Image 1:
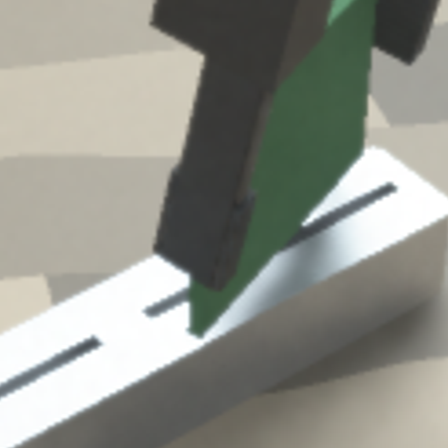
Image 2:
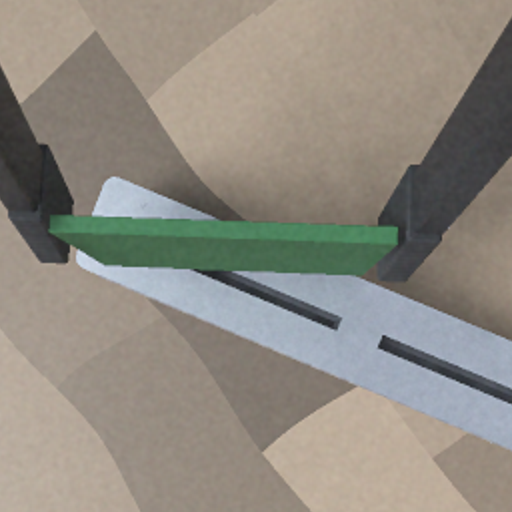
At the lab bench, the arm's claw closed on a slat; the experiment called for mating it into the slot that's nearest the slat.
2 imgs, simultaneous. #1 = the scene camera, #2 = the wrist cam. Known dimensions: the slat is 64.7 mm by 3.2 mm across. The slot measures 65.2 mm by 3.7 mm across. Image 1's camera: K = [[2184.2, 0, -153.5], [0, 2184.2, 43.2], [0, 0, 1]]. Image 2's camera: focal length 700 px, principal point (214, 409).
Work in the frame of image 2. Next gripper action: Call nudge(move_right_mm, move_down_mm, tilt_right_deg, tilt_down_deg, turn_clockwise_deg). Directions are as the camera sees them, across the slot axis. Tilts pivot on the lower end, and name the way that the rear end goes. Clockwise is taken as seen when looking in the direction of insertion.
nudge(-2.6, 2.1, 0, 0, 20)
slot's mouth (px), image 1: (274, 248)
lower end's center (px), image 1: (278, 241)
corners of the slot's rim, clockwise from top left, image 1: (140, 310), (389, 179), (402, 189), (151, 320)
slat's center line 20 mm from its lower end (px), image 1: (282, 165)
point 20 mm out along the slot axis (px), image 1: (278, 173)
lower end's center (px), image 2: (232, 264)
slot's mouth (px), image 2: (222, 275)
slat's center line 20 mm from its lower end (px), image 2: (228, 252)
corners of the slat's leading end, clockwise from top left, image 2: (105, 253), (362, 263), (361, 276), (105, 265)
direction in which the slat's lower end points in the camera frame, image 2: [0.07, -0.07, 1.00]
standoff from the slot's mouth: 4.9 mm
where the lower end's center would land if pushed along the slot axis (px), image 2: (233, 267)
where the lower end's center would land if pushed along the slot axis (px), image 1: (277, 259)

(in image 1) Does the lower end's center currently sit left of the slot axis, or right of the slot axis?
right

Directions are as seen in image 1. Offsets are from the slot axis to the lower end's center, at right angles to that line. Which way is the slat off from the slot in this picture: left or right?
right
